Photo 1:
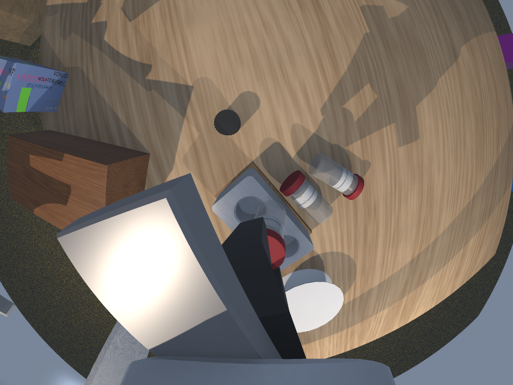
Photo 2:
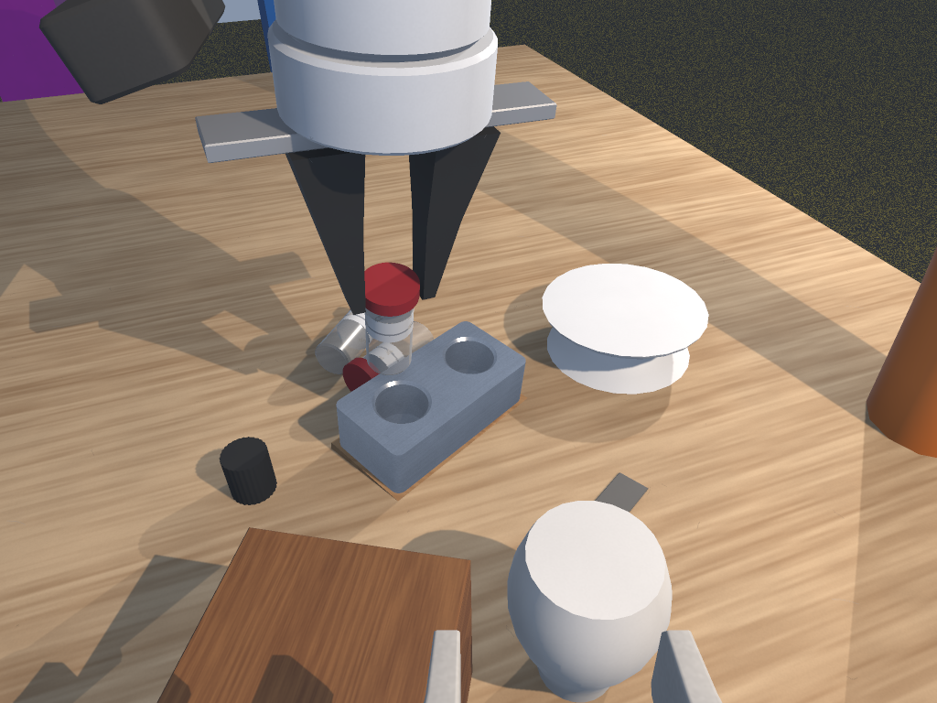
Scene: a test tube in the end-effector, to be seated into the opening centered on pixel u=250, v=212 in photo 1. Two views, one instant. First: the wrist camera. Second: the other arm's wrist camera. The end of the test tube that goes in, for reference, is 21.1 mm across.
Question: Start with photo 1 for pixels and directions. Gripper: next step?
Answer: Swing the test tube's rear end 9° right, pivoting on its tip. Move the test tube 16.4 mm left and 5.4 mm to the far side. Then slide it straight in.
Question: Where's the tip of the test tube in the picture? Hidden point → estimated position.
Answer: (271, 212)
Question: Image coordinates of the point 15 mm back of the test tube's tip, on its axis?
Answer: (269, 222)
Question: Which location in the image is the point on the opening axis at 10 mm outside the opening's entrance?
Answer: (250, 217)
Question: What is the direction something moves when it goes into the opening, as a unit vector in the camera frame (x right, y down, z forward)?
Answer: [0.04, -0.35, 0.94]
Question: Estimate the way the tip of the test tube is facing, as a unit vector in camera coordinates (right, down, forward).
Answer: [0.19, -0.36, 0.91]
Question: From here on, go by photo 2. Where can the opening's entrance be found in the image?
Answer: (402, 401)
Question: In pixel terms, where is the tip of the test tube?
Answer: (389, 358)
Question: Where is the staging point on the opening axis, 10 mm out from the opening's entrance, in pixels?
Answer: (401, 386)
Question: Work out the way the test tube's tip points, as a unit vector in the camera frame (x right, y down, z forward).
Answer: [-0.10, 0.63, 0.77]
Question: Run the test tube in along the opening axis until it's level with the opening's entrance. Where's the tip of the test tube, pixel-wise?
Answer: (389, 377)
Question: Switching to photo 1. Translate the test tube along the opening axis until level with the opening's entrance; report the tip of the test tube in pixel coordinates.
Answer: (271, 206)
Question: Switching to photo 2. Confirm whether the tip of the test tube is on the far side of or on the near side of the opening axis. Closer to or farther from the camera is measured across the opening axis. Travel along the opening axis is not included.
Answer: far side
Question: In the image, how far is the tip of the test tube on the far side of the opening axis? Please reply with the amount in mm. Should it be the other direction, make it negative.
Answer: 16.3
